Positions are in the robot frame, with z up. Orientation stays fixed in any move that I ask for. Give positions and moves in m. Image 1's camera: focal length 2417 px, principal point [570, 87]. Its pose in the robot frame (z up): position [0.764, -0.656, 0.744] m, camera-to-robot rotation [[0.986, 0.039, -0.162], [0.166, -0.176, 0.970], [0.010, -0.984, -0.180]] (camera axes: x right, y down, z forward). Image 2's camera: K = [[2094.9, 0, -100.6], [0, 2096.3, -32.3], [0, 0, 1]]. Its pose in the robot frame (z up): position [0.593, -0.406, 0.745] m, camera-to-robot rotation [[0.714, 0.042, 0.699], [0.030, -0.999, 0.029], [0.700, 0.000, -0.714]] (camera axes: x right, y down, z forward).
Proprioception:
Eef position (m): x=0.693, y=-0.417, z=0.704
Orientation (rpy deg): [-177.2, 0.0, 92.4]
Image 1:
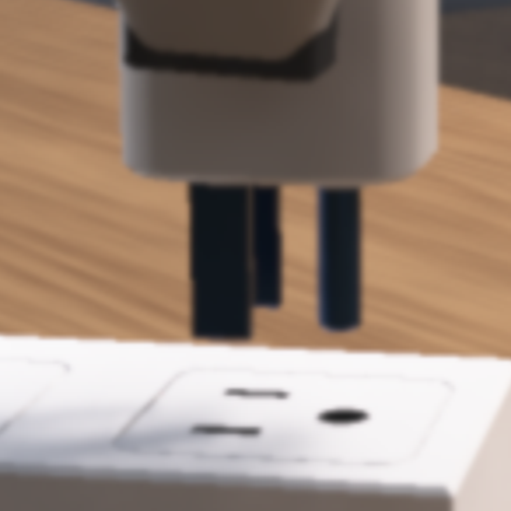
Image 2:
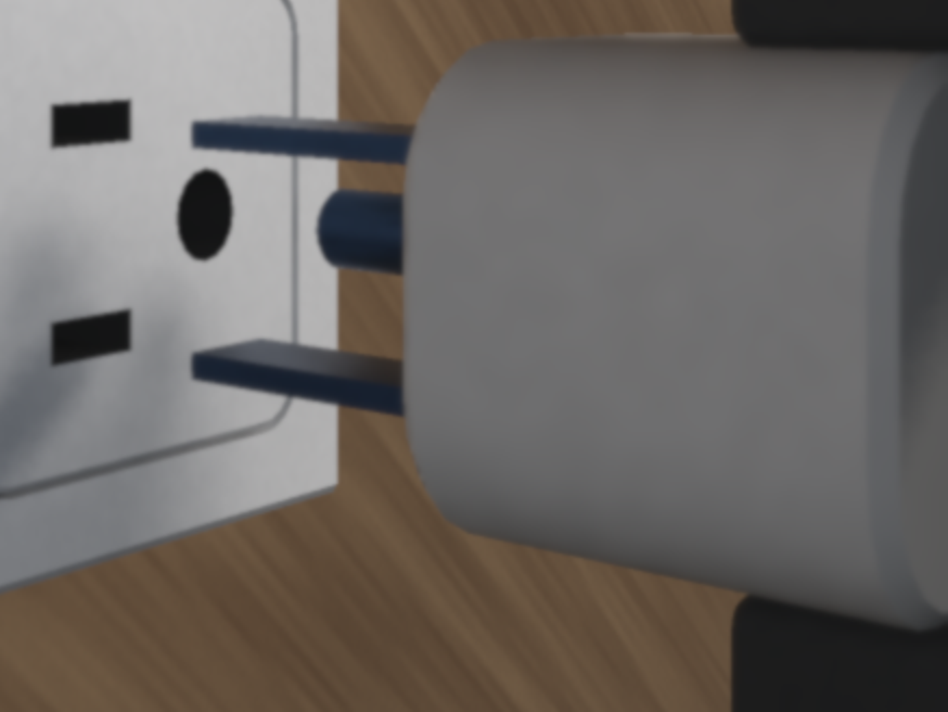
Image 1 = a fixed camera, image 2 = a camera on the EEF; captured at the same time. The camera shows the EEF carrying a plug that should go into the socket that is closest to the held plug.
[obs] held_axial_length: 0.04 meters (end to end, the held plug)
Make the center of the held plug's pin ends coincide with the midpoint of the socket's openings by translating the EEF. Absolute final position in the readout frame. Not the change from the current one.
x=0.693, y=-0.417, z=0.694

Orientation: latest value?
[-177.2, 0.0, 92.4]
